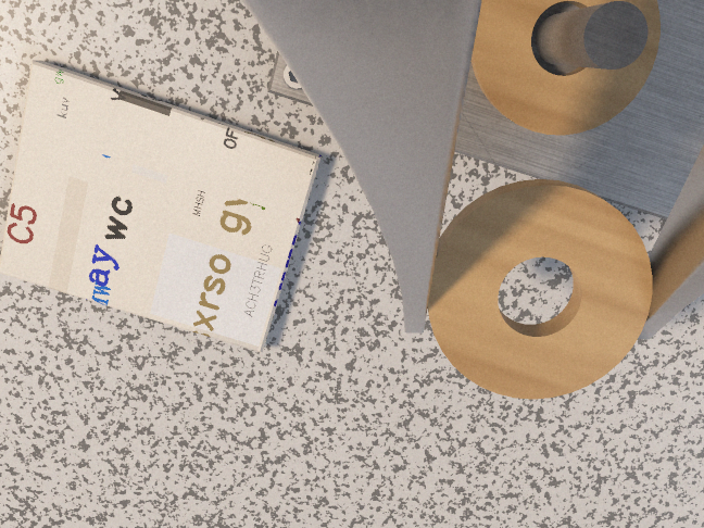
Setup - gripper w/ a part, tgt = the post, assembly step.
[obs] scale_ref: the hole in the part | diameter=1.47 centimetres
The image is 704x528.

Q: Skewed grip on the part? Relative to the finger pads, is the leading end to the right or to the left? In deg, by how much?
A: 0°

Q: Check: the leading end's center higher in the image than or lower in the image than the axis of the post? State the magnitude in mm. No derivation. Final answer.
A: Lower, 43.0 mm

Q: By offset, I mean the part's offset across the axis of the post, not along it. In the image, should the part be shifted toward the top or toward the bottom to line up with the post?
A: Toward the top

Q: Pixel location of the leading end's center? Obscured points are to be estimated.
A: (533, 286)

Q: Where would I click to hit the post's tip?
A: (615, 35)

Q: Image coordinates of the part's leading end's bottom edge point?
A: (526, 384)

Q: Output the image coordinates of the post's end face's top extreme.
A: (619, 0)

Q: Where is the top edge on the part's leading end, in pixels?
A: (540, 179)

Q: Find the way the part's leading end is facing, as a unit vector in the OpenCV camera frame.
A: [-0.01, -0.35, 0.94]

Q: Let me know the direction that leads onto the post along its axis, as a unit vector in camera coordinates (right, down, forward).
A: [-0.01, -0.35, 0.94]

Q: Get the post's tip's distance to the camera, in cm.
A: 13.6 cm

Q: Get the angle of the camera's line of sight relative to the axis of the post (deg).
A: 16°

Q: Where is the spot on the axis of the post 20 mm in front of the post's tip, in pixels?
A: (656, 33)

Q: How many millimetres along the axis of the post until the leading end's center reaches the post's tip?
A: 0.2 mm

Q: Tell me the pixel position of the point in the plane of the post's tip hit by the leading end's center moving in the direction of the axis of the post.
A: (533, 286)

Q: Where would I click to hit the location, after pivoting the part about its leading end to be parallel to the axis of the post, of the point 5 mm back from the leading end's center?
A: (538, 295)
